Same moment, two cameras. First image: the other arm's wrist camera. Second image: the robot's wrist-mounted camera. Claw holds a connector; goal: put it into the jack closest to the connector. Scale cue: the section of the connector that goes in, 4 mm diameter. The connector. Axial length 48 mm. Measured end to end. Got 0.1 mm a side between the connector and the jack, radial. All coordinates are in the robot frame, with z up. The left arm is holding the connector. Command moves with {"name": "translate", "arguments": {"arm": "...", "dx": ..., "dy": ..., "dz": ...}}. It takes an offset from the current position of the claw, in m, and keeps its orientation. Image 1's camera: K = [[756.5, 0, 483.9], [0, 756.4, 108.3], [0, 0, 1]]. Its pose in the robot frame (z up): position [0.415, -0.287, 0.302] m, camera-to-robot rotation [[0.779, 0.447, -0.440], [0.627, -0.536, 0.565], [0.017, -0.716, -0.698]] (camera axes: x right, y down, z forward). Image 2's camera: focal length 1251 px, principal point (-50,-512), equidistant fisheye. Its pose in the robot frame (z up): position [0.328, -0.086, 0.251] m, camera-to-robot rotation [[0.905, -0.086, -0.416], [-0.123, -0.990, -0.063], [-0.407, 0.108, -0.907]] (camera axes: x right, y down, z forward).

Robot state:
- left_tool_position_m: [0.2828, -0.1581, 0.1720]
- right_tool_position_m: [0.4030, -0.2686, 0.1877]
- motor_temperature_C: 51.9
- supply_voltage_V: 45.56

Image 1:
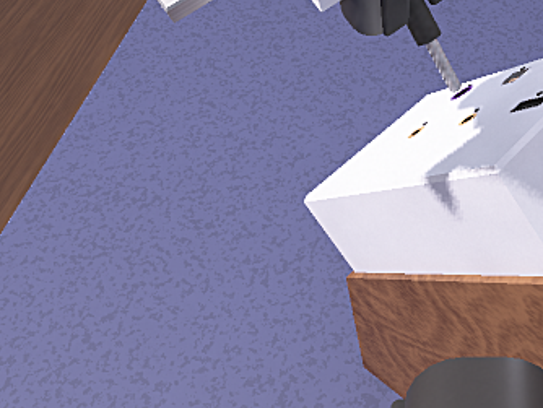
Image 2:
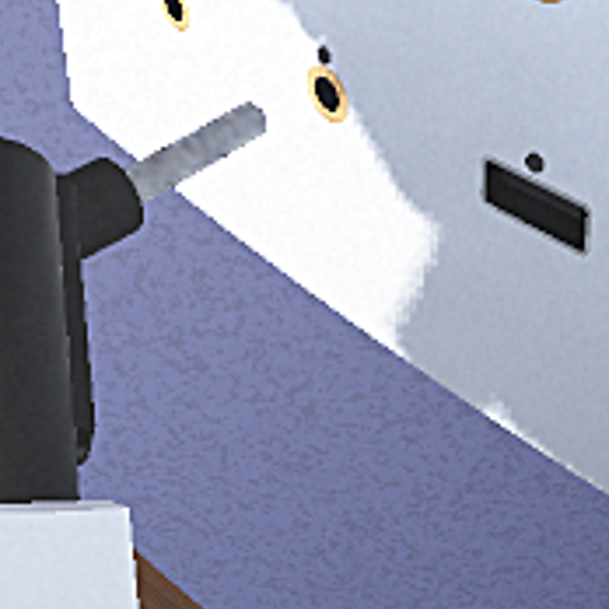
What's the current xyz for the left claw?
[0.2828, -0.1581, 0.1720]
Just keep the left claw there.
{"name": "translate", "arguments": {"arm": "left", "dx": 0.0000, "dy": 0.0000, "dz": 0.0000}}
